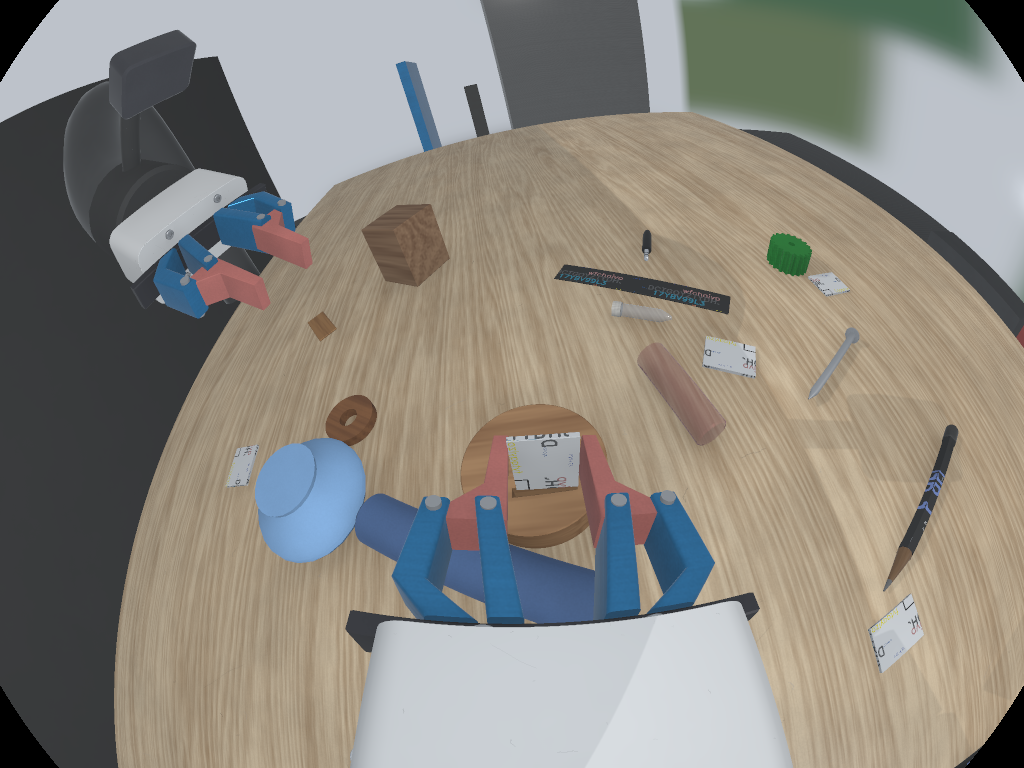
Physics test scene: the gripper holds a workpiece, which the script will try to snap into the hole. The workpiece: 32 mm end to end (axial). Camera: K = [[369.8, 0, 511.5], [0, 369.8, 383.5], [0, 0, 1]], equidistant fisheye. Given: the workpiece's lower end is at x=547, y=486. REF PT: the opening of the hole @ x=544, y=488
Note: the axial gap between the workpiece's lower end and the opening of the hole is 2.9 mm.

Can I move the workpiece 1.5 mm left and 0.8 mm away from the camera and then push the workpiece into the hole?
Not yet. Swing the workpiece's top 6° left and 5° toward the camera, pivoting on its bottom. Twist it 2° counterclockwise, as seen from its top. Then make that move, and push it straight in.
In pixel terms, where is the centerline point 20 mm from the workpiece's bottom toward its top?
x=544, y=457
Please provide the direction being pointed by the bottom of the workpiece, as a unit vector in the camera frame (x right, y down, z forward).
[0.12, 0.72, 0.69]
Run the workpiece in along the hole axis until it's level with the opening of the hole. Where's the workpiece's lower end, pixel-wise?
x=548, y=489
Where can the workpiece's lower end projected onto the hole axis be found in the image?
x=543, y=485
